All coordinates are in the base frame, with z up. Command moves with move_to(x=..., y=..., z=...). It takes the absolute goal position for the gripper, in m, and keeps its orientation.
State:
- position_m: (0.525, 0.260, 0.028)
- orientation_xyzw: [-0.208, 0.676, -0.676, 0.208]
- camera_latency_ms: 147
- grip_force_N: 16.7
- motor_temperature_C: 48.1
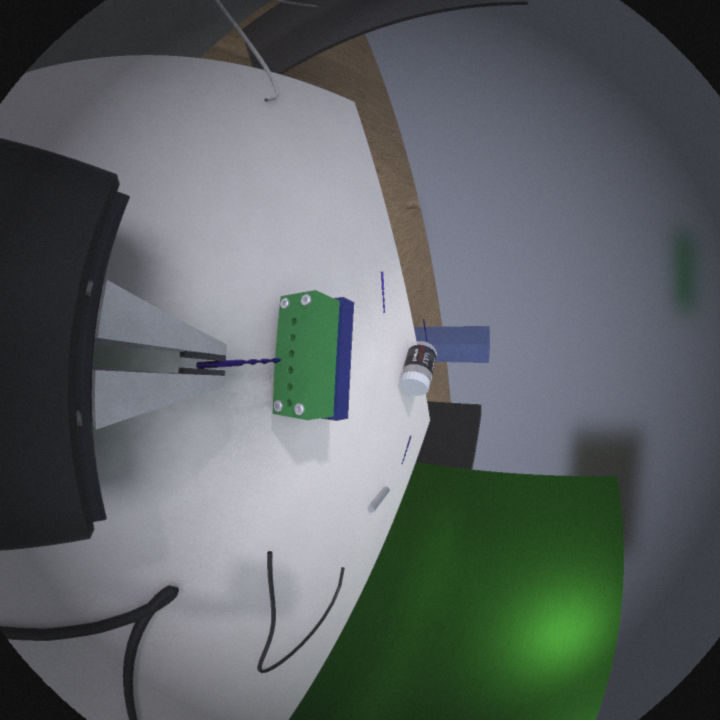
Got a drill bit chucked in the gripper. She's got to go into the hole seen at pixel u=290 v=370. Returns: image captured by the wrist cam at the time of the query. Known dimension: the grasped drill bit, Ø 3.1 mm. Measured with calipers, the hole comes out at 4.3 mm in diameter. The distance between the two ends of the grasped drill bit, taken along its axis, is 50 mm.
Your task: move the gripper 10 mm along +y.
move_to(x=0.525, y=0.270, z=0.028)
